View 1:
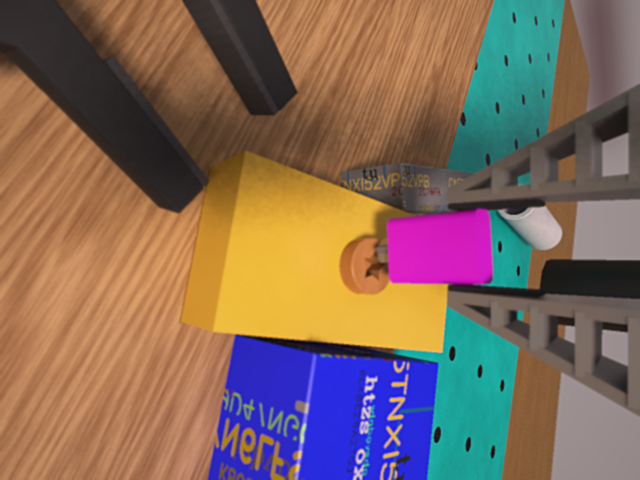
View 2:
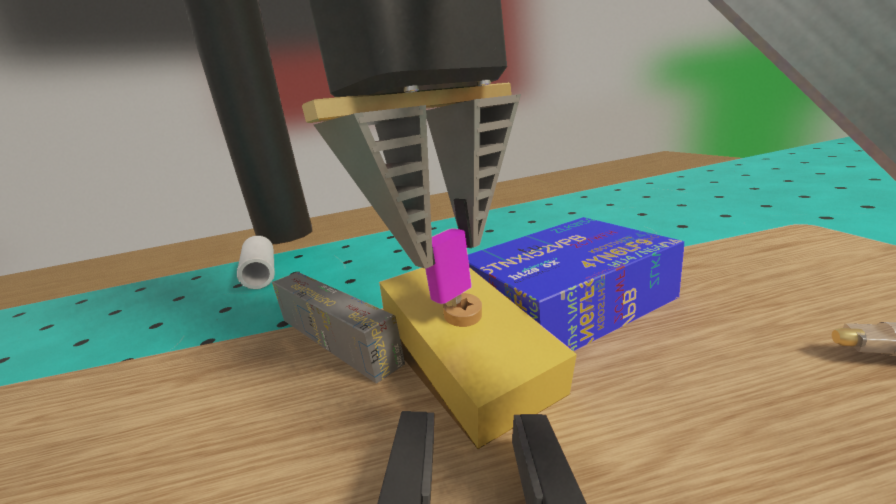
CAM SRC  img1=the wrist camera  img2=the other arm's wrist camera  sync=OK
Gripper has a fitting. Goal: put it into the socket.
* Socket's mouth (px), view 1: (373, 266)
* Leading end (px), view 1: (380, 251)
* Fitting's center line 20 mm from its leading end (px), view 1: (437, 248)
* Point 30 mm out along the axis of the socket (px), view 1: (454, 265)
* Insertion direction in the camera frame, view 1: [-0.61, 0.05, 0.79]
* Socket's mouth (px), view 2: (462, 303)
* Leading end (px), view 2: (453, 303)
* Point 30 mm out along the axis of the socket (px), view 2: (461, 248)
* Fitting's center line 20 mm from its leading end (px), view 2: (447, 265)
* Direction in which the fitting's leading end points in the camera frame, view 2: [0.14, 0.90, 0.41]
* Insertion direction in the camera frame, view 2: [0.04, 0.87, 0.50]
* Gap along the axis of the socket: 2 mm
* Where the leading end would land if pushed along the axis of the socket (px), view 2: (453, 306)
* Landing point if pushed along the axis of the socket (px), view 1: (376, 251)

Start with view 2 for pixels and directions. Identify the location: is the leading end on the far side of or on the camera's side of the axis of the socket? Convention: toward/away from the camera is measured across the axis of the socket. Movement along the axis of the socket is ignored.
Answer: Camera's side

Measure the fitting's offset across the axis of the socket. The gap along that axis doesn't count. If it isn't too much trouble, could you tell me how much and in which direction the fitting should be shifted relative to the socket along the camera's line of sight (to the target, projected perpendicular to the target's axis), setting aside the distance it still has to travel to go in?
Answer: 2 mm away from the camera

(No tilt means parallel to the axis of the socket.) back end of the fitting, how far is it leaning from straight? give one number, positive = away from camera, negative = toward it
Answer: +6°

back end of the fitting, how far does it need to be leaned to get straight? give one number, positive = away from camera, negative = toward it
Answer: -6°

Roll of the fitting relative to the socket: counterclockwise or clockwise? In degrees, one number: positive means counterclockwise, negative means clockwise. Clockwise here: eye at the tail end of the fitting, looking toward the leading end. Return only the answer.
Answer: 12

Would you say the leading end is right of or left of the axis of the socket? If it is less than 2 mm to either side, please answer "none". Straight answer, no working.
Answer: Left

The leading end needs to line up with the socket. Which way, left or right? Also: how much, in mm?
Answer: 4 mm right

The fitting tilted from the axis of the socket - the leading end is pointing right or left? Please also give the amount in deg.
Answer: 6 deg right

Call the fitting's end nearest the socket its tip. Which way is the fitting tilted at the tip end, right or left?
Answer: Right
